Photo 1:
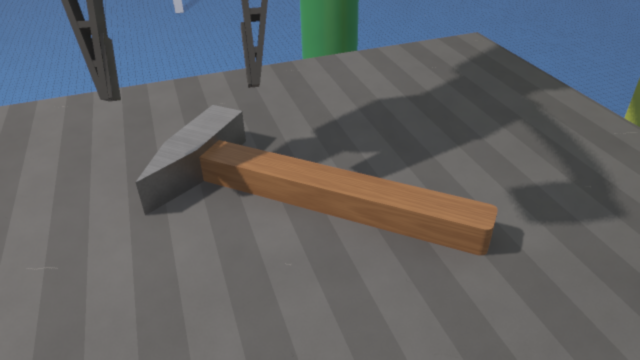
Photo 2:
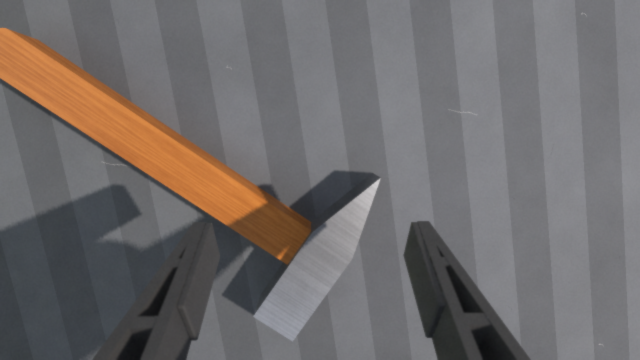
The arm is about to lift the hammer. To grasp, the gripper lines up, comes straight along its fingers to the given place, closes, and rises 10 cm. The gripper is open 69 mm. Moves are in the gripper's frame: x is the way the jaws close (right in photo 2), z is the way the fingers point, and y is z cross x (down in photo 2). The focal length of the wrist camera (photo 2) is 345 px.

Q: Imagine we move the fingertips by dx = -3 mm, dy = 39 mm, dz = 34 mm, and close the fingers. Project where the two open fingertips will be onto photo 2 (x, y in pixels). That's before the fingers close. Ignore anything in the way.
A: (237, 244) and (373, 243)

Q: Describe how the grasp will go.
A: It slips out of the fingers as they lift.

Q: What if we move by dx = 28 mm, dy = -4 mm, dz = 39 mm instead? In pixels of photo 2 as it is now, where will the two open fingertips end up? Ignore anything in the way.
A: (298, 168) and (451, 168)

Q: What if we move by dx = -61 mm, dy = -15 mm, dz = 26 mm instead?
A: (67, 163) and (245, 163)
